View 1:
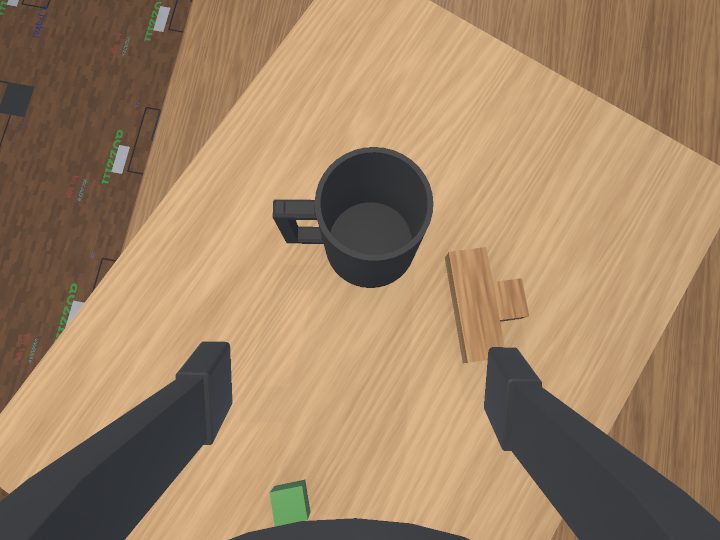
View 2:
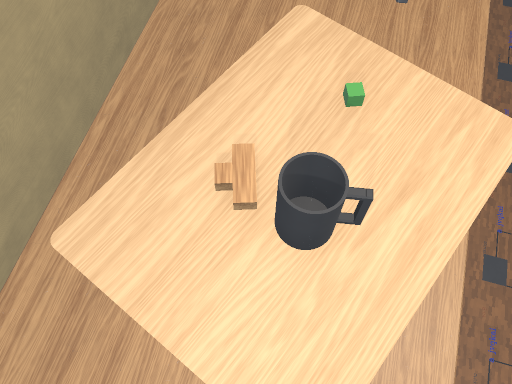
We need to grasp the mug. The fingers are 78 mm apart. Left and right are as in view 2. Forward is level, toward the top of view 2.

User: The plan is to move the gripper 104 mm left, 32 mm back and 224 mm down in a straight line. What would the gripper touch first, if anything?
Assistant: Nothing
